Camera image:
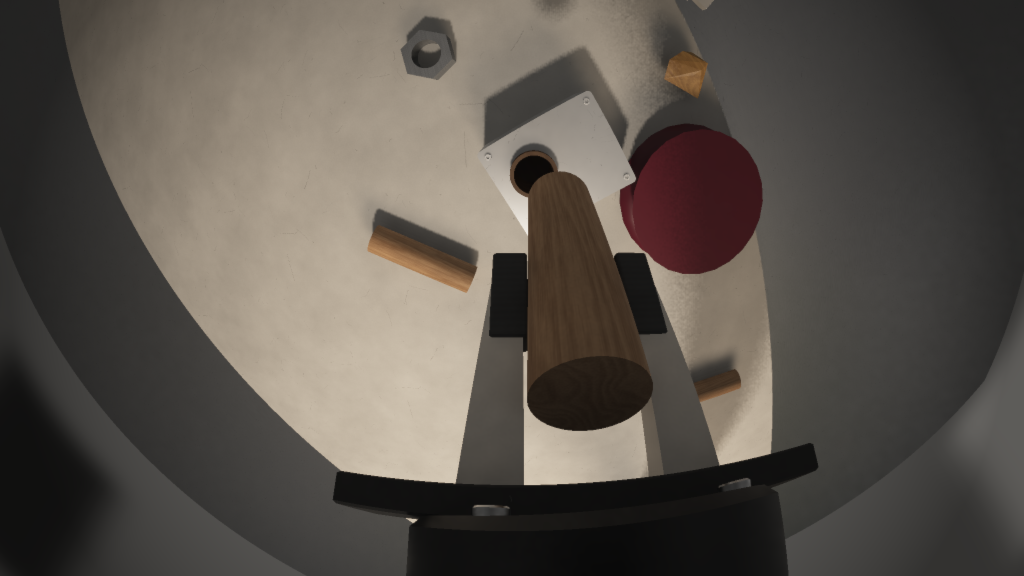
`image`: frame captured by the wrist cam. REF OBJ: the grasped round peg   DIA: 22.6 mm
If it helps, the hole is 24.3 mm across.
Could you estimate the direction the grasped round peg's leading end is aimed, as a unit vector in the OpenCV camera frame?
[0.04, -0.60, 0.80]

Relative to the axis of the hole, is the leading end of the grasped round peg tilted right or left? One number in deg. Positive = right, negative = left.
+1

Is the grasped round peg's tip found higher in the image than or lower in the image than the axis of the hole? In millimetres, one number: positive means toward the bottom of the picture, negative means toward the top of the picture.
-7.2

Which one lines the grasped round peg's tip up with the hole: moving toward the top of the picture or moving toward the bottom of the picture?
down

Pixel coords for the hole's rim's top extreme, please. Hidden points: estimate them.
(534, 155)

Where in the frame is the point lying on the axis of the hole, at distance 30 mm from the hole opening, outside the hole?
(536, 185)

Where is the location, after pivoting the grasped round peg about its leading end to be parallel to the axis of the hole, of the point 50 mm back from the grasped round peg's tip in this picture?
(581, 253)

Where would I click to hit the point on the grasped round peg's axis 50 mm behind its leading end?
(573, 281)

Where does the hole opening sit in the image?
(534, 175)

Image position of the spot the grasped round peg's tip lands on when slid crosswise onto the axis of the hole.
(544, 219)

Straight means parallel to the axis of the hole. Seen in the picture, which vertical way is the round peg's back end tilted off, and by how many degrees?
Down, 9°

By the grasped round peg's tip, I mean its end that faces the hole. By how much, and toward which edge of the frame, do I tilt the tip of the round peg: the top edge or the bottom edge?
9° toward the bottom edge

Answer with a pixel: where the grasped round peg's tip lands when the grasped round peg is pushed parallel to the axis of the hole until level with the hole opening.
(543, 163)

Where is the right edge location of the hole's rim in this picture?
(554, 175)

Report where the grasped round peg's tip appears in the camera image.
(559, 200)

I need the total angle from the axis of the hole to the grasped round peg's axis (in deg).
9°
